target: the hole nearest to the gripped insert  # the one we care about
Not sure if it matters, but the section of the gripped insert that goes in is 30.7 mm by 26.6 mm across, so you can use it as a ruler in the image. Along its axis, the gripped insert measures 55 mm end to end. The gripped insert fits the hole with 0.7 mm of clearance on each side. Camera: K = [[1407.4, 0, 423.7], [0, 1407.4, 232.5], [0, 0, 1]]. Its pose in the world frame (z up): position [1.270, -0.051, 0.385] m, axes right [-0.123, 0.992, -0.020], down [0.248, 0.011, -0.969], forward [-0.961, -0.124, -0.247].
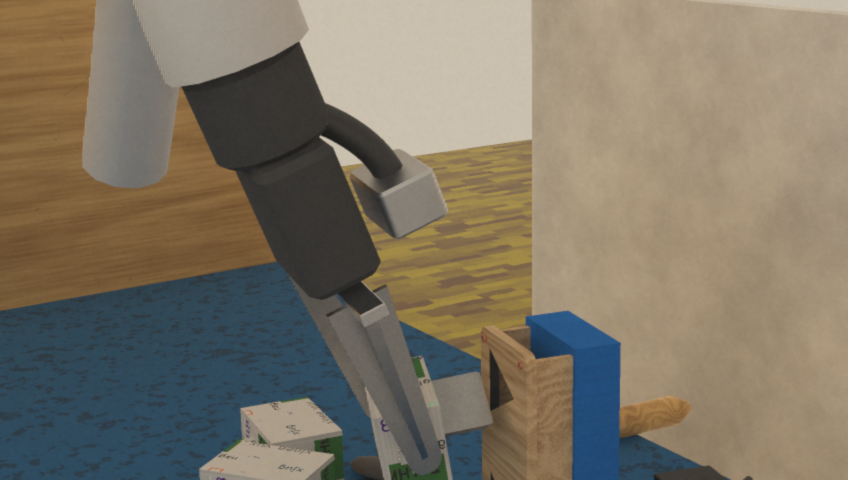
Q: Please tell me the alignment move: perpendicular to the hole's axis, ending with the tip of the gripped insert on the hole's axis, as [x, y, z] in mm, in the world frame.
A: [-2.6, -1.3, 8.8]
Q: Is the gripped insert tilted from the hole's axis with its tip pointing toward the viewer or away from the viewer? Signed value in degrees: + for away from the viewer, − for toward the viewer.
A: -16
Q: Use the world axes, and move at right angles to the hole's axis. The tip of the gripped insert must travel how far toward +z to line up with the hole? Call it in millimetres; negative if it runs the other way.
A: 9
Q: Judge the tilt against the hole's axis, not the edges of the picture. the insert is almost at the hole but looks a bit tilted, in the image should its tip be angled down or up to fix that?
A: its tip should be angled down.
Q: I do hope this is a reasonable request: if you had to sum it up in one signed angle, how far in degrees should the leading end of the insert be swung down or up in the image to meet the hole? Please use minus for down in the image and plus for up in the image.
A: -3°
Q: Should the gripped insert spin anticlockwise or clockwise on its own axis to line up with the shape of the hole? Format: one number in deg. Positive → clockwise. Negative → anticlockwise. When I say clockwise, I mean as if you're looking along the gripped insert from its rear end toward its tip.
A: -3
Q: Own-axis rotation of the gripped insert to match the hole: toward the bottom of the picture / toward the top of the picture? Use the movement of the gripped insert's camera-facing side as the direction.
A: Up
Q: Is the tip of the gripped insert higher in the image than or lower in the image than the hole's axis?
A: Lower
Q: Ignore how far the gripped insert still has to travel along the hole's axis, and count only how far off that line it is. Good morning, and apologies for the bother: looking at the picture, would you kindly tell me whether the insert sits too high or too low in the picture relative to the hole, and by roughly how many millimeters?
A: Too low, by 9 mm
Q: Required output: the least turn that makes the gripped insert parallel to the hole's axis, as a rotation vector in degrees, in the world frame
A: [-8, -4, 13]
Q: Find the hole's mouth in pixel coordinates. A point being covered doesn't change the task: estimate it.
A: [497, 385]
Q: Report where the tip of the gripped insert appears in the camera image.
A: [487, 407]
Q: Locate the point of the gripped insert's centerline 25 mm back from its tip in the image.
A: [435, 418]
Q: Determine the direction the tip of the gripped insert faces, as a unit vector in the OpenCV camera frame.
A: [0.98, -0.19, 0.08]
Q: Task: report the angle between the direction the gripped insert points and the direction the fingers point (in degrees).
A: 78
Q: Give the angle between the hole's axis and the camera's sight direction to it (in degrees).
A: 68
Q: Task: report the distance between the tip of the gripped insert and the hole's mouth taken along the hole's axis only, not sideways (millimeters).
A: 7
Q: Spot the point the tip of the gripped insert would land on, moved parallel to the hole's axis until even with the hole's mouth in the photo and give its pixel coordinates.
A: [500, 405]
